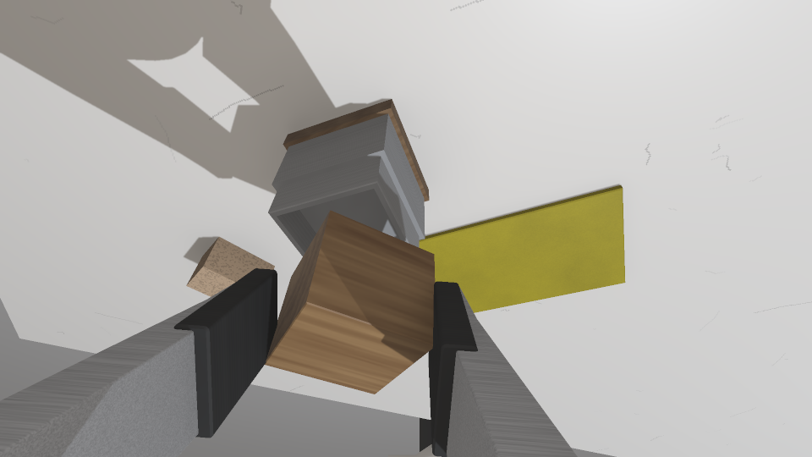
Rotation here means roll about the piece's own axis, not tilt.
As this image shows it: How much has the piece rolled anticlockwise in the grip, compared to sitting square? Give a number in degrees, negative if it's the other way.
-28

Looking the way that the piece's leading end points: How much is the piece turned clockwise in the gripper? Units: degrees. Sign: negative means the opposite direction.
28
